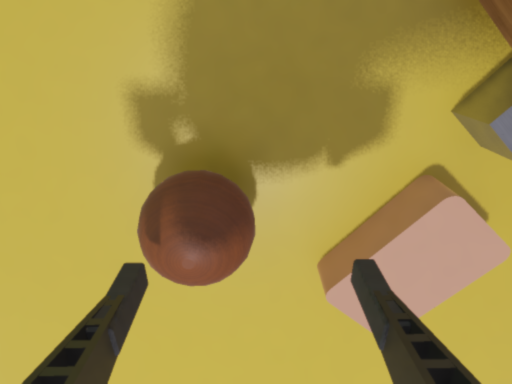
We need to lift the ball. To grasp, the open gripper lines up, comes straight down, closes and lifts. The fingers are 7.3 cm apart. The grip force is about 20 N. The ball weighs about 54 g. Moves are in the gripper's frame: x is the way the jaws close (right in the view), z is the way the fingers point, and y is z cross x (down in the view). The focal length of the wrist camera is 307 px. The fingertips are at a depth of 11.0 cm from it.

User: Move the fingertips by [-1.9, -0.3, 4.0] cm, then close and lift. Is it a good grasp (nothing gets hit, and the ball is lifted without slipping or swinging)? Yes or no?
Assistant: Yes
